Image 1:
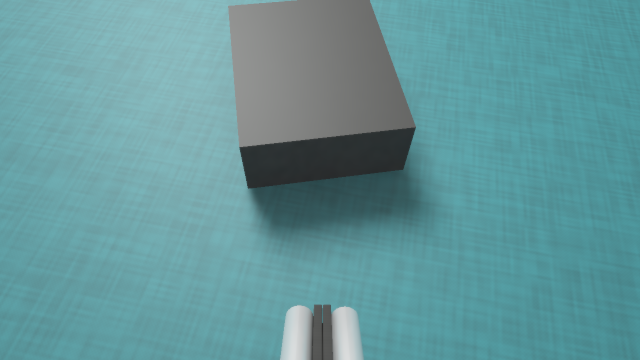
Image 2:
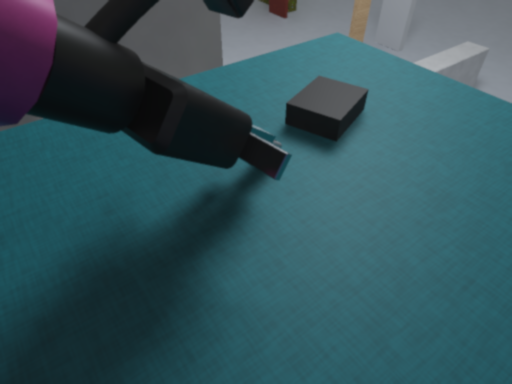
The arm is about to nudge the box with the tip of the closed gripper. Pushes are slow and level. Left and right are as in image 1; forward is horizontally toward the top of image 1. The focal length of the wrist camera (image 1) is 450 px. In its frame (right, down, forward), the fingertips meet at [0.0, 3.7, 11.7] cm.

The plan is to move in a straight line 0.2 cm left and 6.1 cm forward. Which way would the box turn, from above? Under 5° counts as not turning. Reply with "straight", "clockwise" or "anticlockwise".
straight

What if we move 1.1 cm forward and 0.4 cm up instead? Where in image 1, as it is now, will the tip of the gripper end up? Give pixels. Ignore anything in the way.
[322, 277]

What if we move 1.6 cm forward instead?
[321, 266]

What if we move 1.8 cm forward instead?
[321, 257]

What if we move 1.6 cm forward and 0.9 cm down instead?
[321, 278]

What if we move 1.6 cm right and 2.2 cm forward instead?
[378, 245]
